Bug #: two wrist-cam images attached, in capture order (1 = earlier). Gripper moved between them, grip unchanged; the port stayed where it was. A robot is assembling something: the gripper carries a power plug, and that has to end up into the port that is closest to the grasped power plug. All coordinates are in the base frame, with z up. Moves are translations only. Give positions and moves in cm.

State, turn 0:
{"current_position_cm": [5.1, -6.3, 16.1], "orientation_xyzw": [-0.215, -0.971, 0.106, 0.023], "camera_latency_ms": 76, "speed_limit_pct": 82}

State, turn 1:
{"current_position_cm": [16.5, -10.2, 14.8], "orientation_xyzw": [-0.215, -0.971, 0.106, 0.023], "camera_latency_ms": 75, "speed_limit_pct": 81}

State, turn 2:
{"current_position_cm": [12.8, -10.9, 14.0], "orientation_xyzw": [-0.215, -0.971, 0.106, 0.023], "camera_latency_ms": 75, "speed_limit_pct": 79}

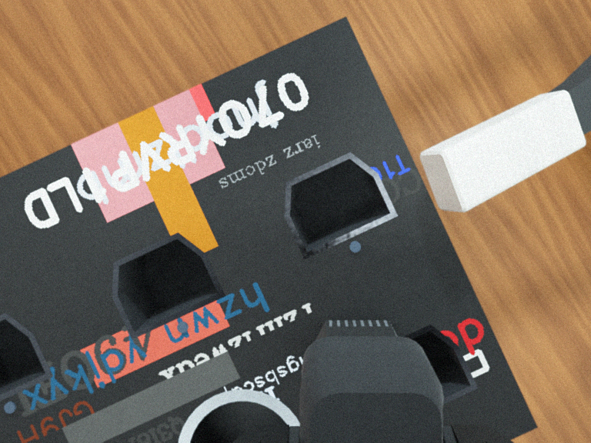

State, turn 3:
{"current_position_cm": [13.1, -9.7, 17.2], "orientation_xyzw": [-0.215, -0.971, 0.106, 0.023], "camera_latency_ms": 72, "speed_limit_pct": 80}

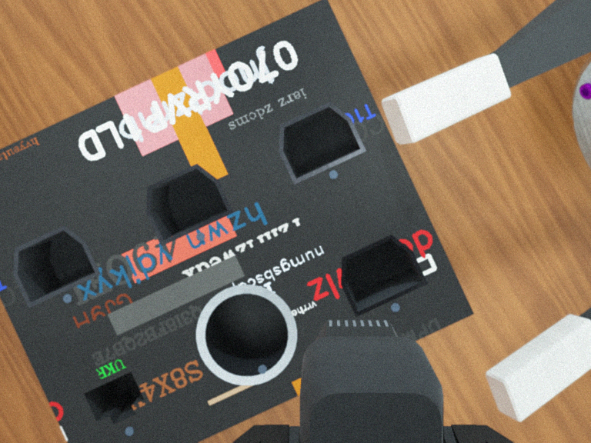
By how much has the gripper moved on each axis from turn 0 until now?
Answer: [8.0, -3.4, 1.1]
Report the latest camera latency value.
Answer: 72 ms
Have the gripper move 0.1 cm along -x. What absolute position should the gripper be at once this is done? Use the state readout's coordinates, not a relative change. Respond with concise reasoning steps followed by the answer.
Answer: Now at [13.1, -9.7, 17.2]
Move by [-0.1, 0.0, 0.0]
x: 13.1 - 0.1 = 13.0
y: -9.7 + 0.0 = -9.7
z: 17.2 + 0.0 = 17.2
=> [13.0, -9.7, 17.2]
